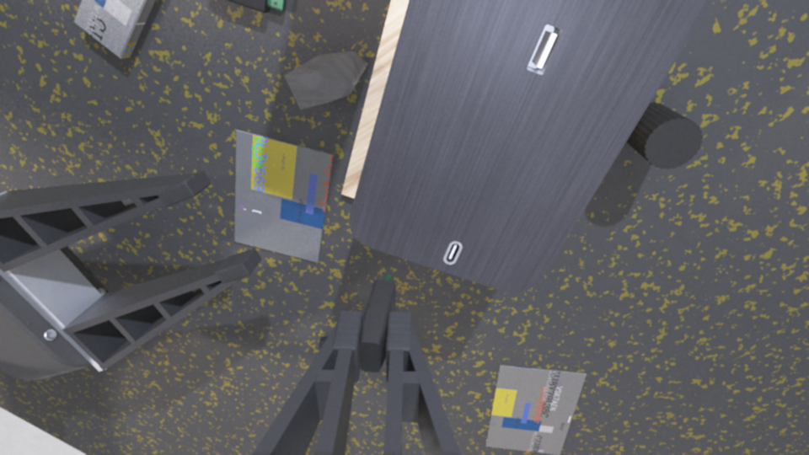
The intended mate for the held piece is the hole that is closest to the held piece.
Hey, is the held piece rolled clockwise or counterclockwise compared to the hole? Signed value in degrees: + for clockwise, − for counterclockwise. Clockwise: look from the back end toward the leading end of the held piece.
-16.6
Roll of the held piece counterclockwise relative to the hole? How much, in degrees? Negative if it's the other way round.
16.6
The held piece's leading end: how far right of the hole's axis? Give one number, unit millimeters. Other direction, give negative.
-21.4
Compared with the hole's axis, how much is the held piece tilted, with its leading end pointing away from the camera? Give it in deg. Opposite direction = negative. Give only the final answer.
0.8
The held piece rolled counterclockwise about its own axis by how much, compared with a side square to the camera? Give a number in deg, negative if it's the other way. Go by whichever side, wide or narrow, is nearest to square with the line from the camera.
11.4
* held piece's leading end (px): (388,283)
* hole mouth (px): (452,253)
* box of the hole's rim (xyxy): [446, 243, 459, 262]
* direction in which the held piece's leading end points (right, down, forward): [0.11, -0.48, 0.87]
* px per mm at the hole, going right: 2.6
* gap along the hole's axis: 23.1 mm
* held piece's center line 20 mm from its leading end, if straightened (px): (377,324)
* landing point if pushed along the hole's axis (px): (397,247)
